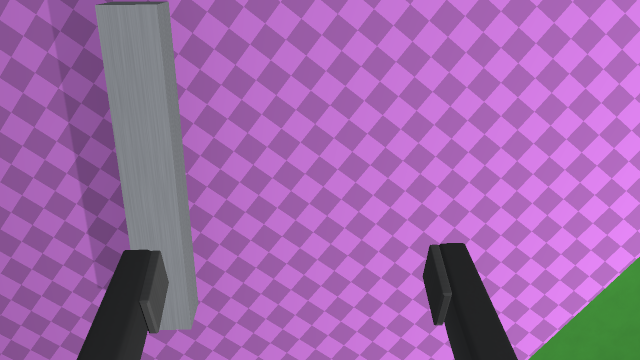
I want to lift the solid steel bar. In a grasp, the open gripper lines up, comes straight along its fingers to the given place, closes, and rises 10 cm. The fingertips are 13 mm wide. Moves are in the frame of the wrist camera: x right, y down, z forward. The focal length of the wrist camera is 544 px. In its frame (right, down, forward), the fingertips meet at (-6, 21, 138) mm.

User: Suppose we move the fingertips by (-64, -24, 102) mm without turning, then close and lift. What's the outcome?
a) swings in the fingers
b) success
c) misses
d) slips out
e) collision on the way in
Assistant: b

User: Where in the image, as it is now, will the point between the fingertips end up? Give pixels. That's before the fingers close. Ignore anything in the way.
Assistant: (160, 173)

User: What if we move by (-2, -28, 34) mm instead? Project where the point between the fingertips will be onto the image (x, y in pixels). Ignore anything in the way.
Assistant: (295, 158)
